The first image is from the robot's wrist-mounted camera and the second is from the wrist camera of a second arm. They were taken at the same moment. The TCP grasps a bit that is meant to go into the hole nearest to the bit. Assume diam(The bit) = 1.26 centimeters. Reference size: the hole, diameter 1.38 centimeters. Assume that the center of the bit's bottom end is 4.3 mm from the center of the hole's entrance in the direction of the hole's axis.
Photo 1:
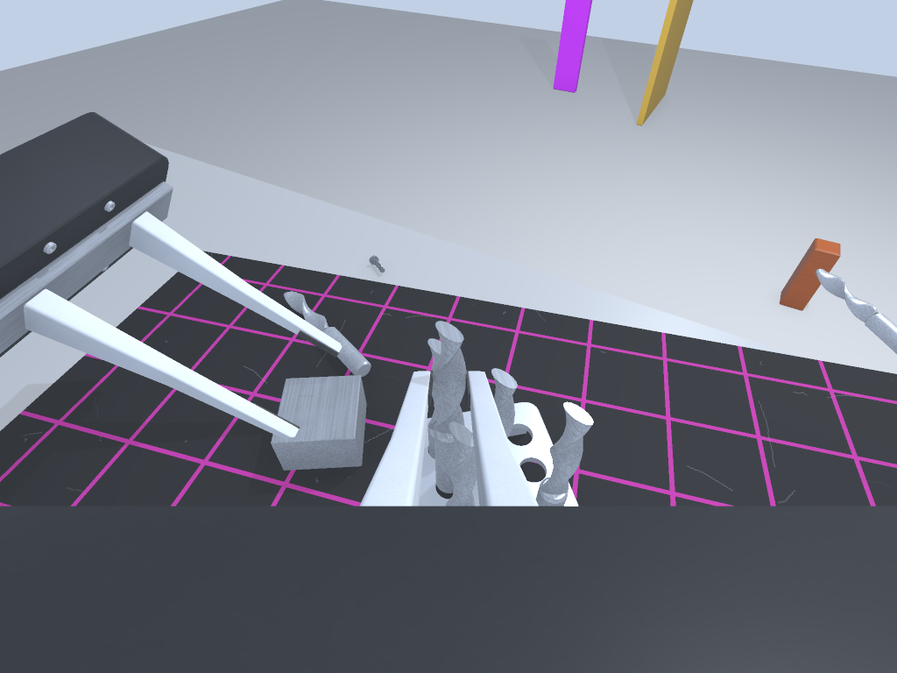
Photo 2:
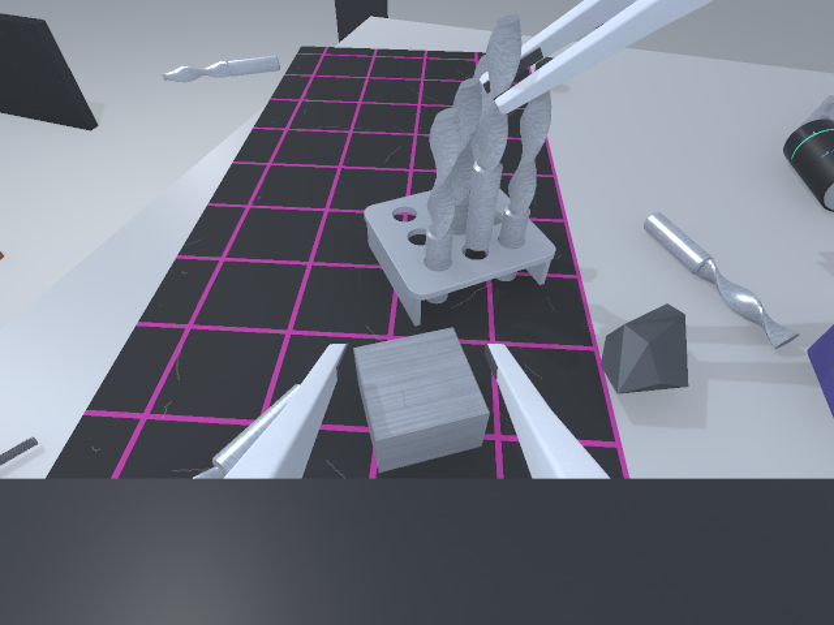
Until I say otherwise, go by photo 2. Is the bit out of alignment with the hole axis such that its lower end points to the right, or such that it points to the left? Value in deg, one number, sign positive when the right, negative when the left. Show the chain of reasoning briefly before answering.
Lower end at (477, 244)
50 mm back along its center line: (489, 152)
If it were straight, that would be at (489, 152)
The difference has a component of 0.0 px to the right
At about 2.39 px/mm, that's 0.0 / 2.39 = 0.0 mm
Its back end leans asin(0.0 / 50) = 0° that way
Answer: 0
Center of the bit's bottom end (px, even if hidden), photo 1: (449, 482)
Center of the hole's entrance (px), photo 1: (449, 485)
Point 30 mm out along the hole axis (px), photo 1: (449, 452)
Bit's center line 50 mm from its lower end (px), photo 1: (449, 420)
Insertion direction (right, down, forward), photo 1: [0.00, 0.71, 0.71]
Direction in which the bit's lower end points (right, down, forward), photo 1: [0.00, 0.71, 0.71]
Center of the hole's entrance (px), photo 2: (475, 250)
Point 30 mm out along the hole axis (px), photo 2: (482, 201)
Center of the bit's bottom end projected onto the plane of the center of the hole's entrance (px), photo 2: (476, 251)
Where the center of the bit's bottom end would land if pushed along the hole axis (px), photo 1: (449, 486)

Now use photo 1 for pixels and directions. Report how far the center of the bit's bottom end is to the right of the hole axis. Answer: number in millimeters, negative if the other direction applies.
-0.2
